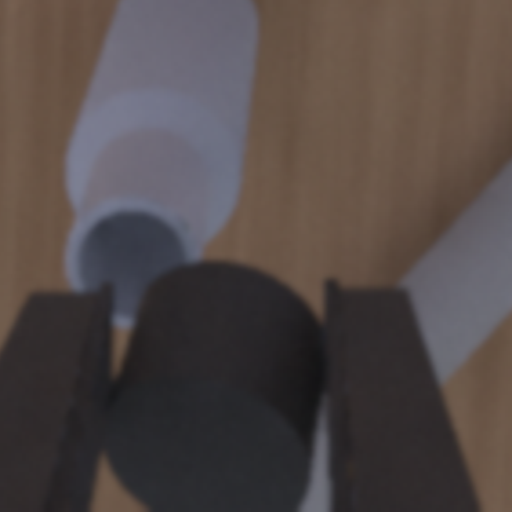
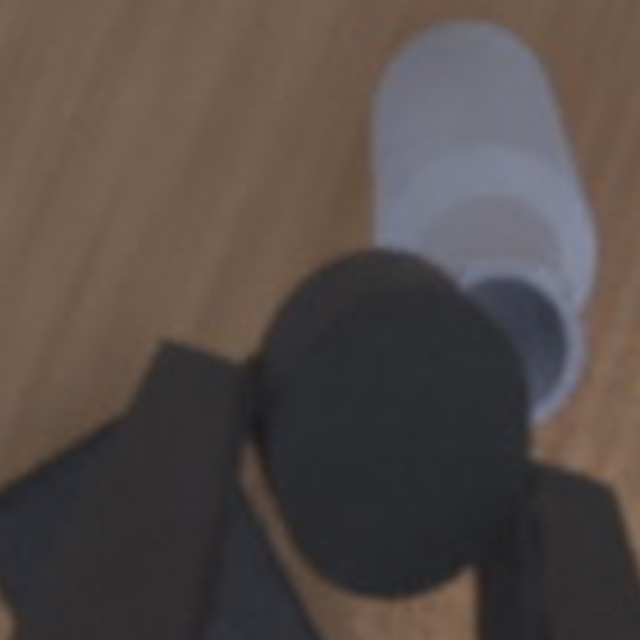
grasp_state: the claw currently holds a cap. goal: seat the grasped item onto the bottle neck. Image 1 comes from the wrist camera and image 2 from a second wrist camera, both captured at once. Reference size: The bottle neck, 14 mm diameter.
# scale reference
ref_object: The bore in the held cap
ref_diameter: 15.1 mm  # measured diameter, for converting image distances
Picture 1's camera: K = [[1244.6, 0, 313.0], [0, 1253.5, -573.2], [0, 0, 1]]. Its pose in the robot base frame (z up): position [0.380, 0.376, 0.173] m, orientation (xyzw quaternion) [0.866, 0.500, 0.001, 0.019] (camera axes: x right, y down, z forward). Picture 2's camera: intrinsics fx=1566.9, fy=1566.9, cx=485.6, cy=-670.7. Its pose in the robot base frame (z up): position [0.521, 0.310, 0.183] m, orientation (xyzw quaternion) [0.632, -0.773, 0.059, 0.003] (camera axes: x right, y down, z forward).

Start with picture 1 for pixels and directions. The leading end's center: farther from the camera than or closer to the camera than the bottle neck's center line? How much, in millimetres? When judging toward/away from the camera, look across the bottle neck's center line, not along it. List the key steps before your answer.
Picture 1: leading end at (232, 334), bottle neck at (132, 264)
Picture 2: leading end at (370, 386), bottle neck at (500, 348)
Let g be the gap along the axis, d the offset away from picture 1's camera, and s the offset to the right in picture 1
s ≈ 10.9 mm
In picture 1 it looks 3.6 mm out along the axis: 0.59 g + 0.8 d - 0.05 s = 3.6
In picture 2 it looks 0.6 mm out along the axis: 0.47 g - 0.7 d - 0.53 s = 0.6
Solving: g = 10.1 mm, d = -2.3 mm
Final answer: closer, 2.3 mm
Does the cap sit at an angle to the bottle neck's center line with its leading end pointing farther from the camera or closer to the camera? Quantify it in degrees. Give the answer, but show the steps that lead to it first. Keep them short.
Leading end at (232, 334)
10 mm back along its center line: (207, 445)
If it were straight, that would be at (222, 421)
The difference has a component of 30.3 px farther from the camera
At about 11.15 px/mm, that's 30.3 / 11.15 = 2.7 mm
Its back end leans asin(2.7 / 10) = 16° that way, so its leading end points closer to the camera
Final answer: closer, 16 degrees
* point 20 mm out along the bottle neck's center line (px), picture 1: (95, 425)
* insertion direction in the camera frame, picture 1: [0.02, -0.03, 1.00]
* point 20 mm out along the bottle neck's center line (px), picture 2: (525, 507)
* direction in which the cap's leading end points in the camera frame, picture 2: [-0.29, 0.28, 0.92]
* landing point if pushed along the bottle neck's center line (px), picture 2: (369, 315)
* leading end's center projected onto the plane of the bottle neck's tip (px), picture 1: (240, 260)
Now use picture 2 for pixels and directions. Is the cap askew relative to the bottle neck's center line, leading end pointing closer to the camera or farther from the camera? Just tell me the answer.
farther
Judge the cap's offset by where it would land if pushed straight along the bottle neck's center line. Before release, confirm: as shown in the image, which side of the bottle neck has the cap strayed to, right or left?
Left
